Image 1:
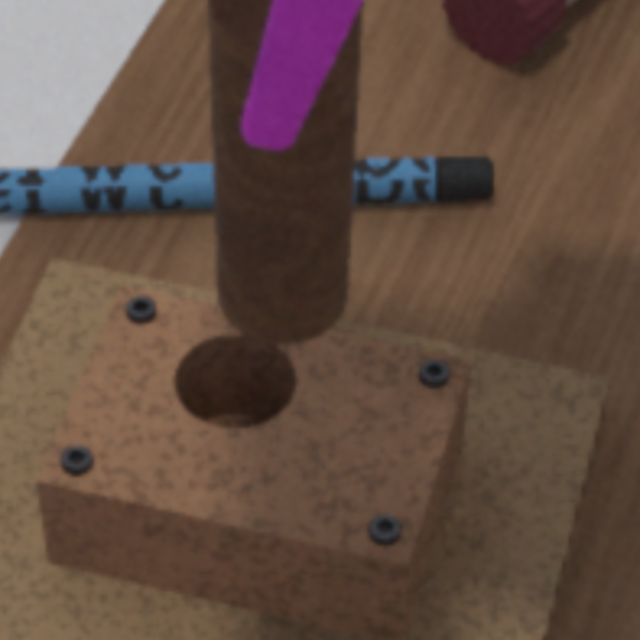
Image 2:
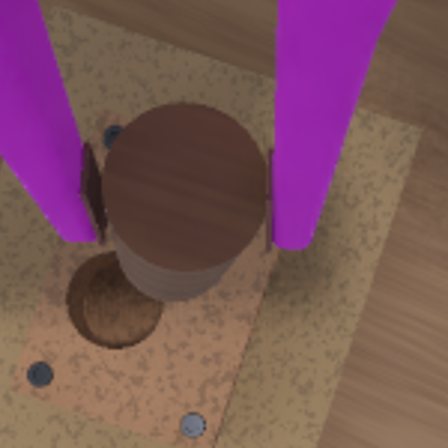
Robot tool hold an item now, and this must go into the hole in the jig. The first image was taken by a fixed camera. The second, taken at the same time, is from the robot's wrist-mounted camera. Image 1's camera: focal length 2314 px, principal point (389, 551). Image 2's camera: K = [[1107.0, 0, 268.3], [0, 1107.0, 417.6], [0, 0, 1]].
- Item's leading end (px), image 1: (282, 290)
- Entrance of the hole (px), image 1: (235, 380)
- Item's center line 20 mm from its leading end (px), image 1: (283, 211)
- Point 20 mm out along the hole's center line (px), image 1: (233, 303)
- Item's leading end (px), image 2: (173, 245)
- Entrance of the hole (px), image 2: (114, 300)
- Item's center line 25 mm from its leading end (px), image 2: (177, 228)
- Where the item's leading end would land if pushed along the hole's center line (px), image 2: (190, 265)
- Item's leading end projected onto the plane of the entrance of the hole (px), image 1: (283, 453)

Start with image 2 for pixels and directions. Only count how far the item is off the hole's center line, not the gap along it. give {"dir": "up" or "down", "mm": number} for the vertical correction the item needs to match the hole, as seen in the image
{"dir": "down", "mm": 8}

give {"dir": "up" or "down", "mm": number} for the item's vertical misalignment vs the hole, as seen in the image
{"dir": "up", "mm": 8}

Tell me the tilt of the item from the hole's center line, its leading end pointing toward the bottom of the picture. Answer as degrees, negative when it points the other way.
0

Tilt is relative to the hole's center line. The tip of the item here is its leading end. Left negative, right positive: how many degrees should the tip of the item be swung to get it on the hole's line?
6°

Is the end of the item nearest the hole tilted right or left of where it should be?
left

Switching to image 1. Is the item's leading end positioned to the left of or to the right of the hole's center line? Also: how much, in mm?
8 mm right

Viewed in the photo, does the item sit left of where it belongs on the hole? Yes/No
No
